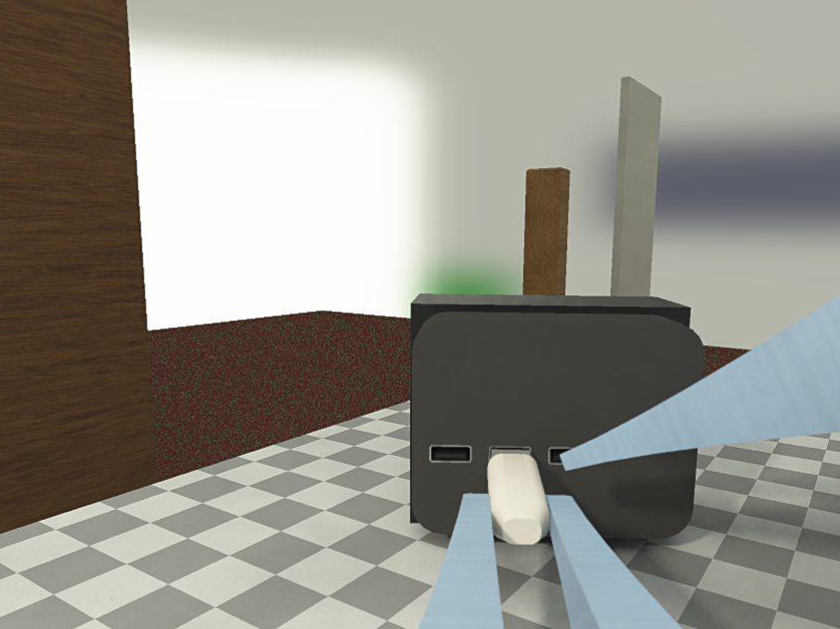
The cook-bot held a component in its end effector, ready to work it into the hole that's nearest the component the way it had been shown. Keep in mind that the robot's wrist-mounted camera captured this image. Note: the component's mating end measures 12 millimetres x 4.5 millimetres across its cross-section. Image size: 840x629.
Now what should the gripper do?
It's lined up and straight, so push it straight in.

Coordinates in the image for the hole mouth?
(509, 454)

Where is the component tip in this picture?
(510, 456)

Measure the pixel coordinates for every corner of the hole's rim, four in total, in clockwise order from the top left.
(490, 447), (529, 448), (529, 462), (490, 461)

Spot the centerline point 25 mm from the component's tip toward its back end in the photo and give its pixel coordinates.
(514, 486)

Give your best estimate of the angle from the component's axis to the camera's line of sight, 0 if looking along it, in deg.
19

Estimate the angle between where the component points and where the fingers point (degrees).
1

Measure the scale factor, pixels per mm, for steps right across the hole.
3.2

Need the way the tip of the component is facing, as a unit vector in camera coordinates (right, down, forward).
[0.03, -0.17, 0.98]

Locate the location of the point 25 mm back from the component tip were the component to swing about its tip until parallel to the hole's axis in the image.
(515, 486)

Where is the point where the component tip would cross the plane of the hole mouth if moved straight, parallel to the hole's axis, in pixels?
(509, 454)
